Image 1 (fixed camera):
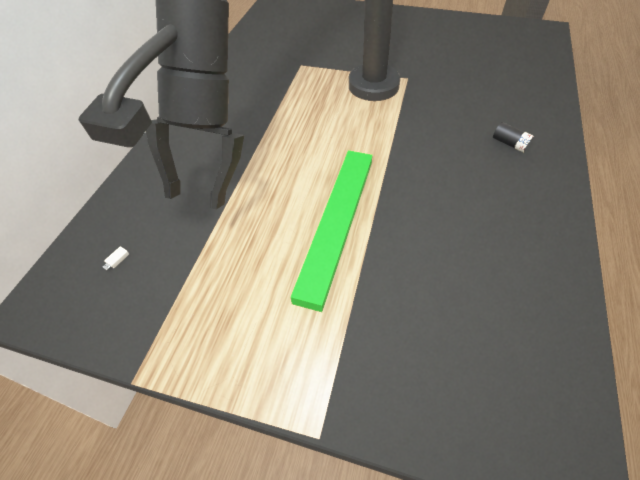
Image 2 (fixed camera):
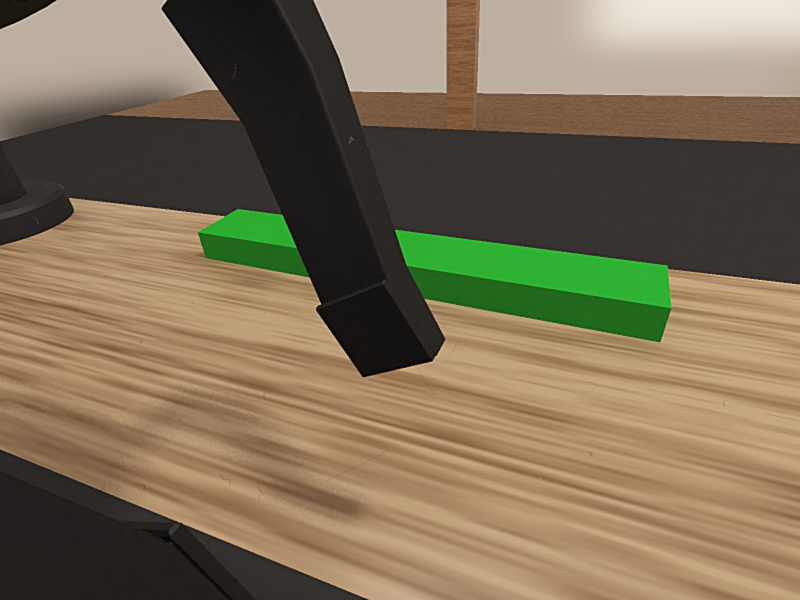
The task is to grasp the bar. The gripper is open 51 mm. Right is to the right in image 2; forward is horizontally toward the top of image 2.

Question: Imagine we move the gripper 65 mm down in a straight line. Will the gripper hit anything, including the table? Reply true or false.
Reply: true
